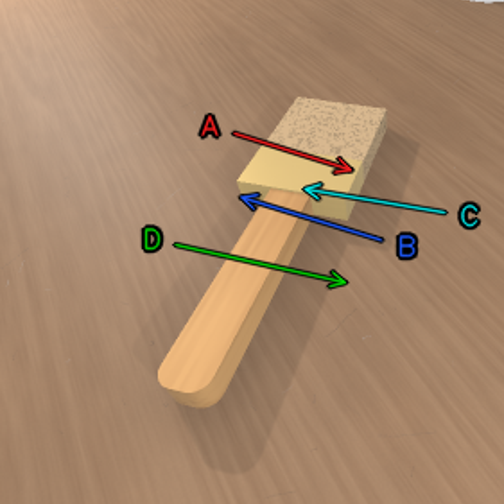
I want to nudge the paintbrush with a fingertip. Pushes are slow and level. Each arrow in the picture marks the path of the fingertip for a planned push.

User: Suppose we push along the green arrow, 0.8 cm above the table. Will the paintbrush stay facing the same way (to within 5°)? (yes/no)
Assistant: no

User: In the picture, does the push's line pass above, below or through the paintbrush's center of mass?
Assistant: Below it

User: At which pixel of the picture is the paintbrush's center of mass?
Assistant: [297, 191]

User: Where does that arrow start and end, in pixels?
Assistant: From [175, 244] to [345, 282]
